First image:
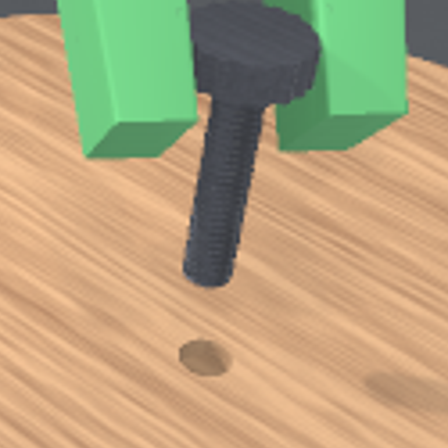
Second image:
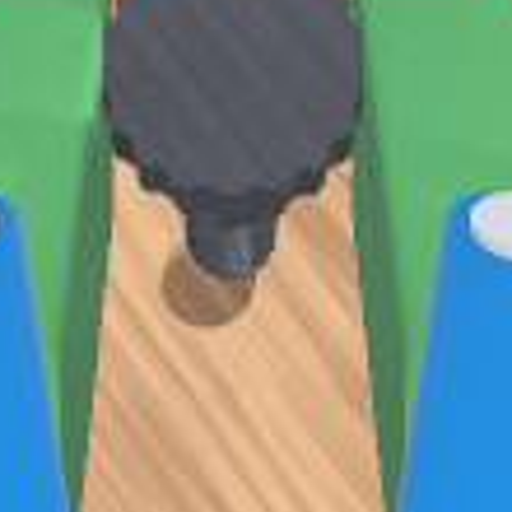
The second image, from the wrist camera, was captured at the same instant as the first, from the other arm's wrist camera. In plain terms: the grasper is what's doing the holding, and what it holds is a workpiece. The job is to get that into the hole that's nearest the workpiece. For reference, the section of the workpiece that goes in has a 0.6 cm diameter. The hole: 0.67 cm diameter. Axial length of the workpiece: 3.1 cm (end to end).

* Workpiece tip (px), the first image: [206, 273]
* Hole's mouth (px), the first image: [205, 357]
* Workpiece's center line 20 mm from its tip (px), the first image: [234, 125]
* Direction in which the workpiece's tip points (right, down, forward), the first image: [-0.06, 0.77, 0.64]
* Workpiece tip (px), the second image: [230, 235]
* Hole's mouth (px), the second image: [207, 279]
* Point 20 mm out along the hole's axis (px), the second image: [204, 177]
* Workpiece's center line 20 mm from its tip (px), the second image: [232, 130]
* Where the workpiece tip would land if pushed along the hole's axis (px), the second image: [231, 295]
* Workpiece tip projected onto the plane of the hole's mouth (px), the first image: [190, 352]
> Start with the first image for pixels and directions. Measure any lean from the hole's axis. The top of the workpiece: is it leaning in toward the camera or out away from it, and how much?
Out away from the camera, 2 degrees
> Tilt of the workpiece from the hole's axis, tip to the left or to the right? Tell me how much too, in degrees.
1° right
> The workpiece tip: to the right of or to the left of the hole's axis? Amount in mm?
2 mm left
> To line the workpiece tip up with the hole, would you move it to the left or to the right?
Right
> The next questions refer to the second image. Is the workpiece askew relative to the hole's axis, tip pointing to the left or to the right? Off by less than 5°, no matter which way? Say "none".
none
